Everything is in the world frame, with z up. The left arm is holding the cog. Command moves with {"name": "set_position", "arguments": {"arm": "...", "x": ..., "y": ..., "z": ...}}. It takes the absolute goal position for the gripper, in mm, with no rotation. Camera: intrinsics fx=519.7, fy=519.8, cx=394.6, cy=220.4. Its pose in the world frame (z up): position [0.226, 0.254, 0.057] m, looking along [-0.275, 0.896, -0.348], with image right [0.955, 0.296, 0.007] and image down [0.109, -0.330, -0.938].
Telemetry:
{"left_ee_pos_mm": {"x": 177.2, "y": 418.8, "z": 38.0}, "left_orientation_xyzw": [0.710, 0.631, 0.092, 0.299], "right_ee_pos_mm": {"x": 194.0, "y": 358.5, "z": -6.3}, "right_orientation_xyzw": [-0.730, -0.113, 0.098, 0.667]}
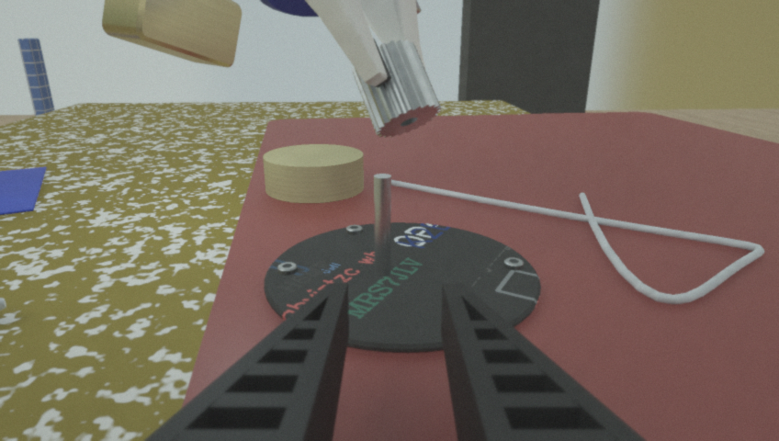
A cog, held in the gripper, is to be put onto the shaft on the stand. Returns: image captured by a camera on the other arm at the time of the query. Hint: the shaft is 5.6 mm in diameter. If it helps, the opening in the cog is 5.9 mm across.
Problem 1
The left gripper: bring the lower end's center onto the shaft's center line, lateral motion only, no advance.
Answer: {"name": "set_position", "arguments": {"arm": "left", "x": 170.6, "y": 411.8, "z": 38.0}}
